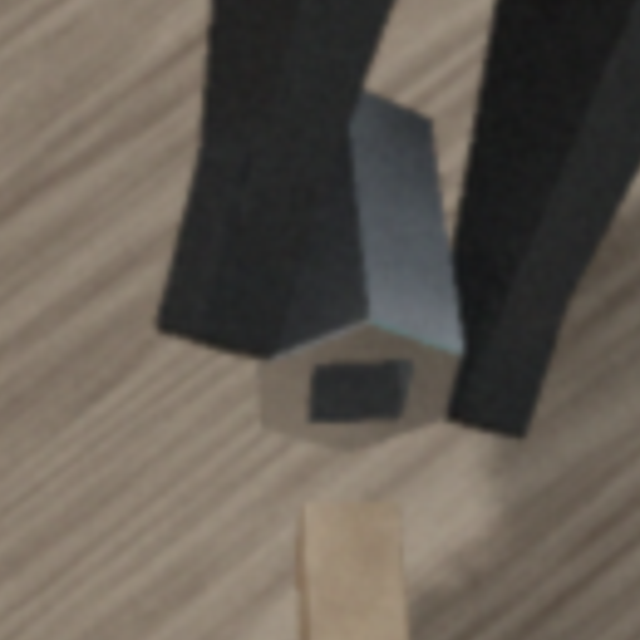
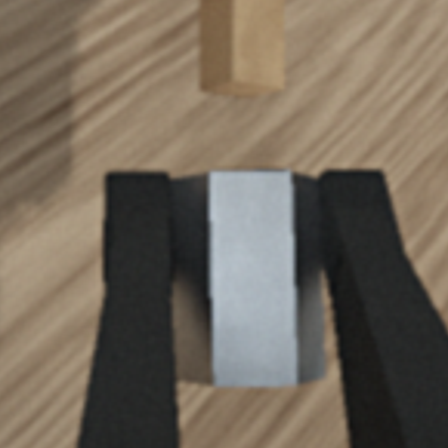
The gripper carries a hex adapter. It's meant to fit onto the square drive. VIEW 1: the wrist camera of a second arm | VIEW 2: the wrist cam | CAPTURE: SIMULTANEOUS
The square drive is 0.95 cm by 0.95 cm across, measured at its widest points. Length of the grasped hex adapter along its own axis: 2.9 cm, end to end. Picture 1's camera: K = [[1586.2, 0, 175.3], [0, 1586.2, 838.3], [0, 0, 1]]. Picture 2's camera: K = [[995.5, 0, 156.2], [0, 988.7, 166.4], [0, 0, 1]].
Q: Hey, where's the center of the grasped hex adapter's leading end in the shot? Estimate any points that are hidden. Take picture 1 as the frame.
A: (359, 392)
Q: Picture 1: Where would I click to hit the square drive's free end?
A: (346, 529)
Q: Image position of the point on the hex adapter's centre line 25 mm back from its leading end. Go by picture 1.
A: (337, 191)
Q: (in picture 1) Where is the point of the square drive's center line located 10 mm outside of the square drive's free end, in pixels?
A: (341, 442)
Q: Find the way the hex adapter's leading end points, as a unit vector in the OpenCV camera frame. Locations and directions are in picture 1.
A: [0.05, 0.94, -0.34]
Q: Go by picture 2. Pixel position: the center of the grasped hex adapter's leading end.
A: (243, 176)
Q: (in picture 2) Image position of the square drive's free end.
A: (240, 90)
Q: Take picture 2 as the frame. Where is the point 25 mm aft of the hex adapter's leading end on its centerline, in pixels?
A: (248, 351)
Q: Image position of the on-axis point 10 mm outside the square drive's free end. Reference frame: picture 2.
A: (240, 156)
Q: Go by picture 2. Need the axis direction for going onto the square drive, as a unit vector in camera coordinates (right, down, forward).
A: [0.02, -0.99, 0.13]
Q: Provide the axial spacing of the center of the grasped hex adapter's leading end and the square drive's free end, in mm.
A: 14 mm
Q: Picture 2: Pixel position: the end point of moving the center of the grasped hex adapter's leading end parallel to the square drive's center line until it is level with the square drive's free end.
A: (244, 85)
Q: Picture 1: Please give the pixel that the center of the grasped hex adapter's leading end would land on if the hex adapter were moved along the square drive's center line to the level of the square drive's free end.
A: (366, 511)
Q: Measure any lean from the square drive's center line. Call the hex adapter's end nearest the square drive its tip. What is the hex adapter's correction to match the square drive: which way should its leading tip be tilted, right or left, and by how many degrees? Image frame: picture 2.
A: Right, 1.7 degrees
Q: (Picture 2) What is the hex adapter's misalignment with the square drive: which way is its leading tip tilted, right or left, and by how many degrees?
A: Left, 1.7 degrees
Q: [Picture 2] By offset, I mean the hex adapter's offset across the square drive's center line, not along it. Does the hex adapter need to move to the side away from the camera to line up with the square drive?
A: Yes
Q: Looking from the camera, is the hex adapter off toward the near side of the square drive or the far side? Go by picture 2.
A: Near side
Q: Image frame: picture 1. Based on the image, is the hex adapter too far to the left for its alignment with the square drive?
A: No
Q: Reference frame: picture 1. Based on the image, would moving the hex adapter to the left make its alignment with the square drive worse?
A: No
